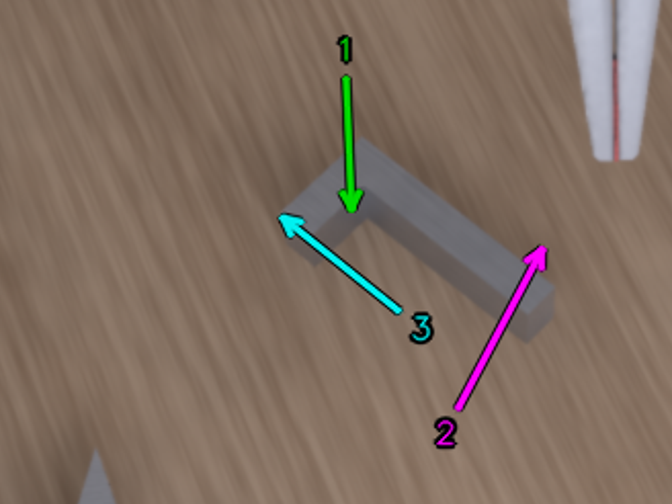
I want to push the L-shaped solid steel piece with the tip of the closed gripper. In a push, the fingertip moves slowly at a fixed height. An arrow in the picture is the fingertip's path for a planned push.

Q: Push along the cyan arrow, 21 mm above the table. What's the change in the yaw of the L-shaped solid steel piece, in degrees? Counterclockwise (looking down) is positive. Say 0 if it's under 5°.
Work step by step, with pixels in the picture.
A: The push goes from (398, 310) to (283, 217).
In the picture, it goes mostly left.
The center of mass is at (416, 234). Projected to the push's height, it's at (415, 223).
The push's line passes below the center of mass.
Pushing left, below the center of mass, turns it clockwise.
Answer: -20
